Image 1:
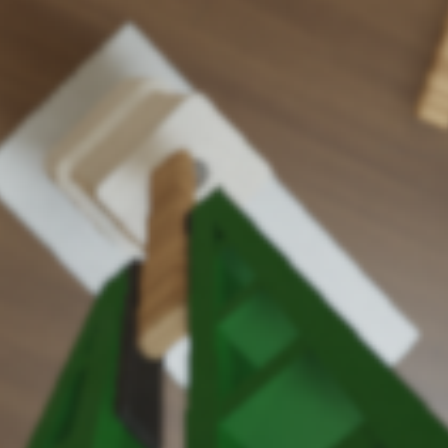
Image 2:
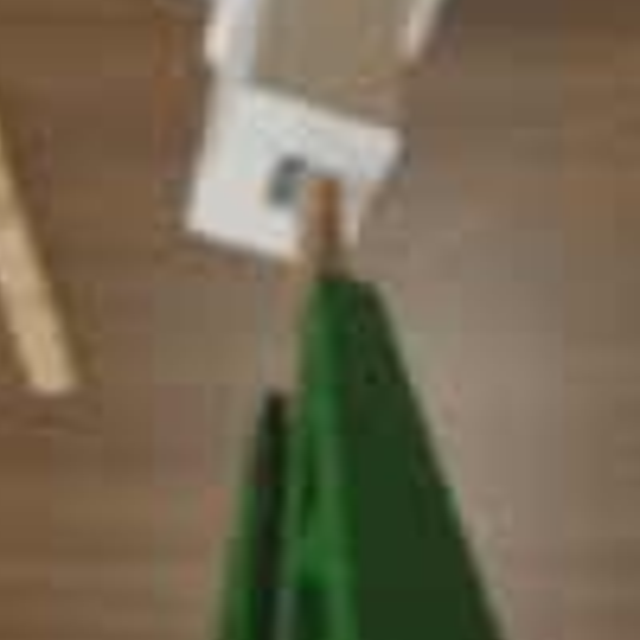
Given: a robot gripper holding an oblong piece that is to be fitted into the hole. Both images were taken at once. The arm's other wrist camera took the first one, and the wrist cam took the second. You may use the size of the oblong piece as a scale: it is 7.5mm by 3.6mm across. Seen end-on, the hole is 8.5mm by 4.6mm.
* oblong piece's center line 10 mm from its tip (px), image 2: (319, 244)
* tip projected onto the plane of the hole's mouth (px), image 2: (319, 192)
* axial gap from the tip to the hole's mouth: 1.1 mm
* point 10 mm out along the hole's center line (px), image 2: (279, 249)
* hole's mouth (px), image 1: (185, 183)

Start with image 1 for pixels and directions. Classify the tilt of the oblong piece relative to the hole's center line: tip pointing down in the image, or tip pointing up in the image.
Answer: up

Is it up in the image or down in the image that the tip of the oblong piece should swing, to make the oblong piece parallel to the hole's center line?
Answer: down
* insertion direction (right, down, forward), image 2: [0.10, -0.72, 0.69]
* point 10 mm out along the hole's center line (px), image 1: (201, 190)

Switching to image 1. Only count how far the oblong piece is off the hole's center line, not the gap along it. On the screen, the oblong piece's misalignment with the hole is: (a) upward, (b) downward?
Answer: (a) upward

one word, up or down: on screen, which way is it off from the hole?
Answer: up
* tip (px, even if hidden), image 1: (171, 167)
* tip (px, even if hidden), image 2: (318, 199)
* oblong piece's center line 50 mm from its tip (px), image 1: (170, 300)

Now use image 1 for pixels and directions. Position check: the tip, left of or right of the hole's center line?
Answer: left
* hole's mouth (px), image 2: (289, 183)
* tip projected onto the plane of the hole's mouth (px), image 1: (169, 167)
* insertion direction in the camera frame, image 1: [-0.22, 0.05, 0.98]

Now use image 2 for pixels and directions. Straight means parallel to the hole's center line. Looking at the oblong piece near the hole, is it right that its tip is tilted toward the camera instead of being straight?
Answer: No

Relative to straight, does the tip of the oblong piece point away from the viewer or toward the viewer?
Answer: away
